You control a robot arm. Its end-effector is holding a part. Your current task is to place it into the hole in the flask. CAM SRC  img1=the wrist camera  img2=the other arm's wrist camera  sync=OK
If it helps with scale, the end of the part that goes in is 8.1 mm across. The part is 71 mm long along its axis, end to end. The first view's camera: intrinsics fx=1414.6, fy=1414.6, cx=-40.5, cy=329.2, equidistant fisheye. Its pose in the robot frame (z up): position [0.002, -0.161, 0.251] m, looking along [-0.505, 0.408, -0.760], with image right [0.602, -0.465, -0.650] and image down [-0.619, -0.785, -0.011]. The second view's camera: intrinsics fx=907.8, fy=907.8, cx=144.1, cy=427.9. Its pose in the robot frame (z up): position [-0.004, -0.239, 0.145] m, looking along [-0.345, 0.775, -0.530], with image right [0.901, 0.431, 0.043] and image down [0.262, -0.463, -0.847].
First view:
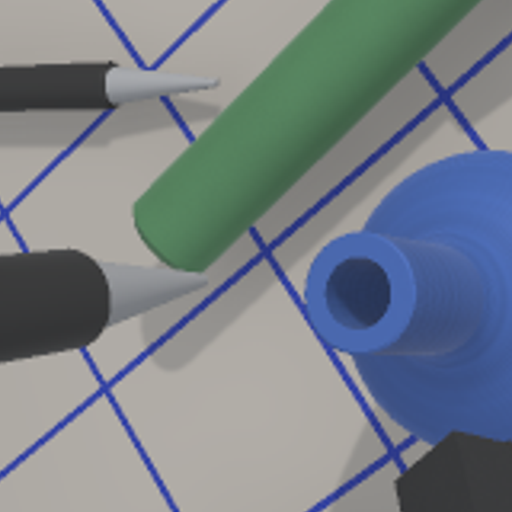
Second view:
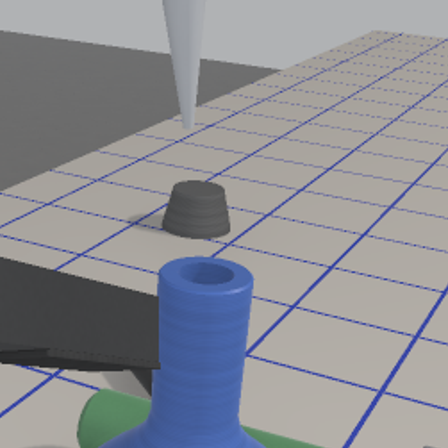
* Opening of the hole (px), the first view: [357, 293]
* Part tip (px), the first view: [202, 280]
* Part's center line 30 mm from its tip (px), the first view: [46, 302]
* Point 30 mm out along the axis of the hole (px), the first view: [242, 284]
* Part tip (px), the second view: [188, 127]
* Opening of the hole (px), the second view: [206, 273]
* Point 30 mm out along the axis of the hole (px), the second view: [222, 77]
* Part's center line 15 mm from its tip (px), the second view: [184, 25]
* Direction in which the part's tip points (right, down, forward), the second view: [0.06, 0.82, 0.56]
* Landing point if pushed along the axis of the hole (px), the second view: [180, 249]
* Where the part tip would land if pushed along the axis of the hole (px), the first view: [282, 286]
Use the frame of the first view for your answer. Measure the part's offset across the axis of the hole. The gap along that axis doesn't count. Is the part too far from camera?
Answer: Yes
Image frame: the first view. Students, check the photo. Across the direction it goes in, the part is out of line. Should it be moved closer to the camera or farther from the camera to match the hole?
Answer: Closer
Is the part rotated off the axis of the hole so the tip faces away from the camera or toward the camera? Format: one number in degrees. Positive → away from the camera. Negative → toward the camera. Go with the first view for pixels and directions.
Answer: 0
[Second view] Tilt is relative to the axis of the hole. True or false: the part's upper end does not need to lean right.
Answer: false
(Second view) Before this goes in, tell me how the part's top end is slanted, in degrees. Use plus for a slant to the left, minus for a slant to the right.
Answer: +6°
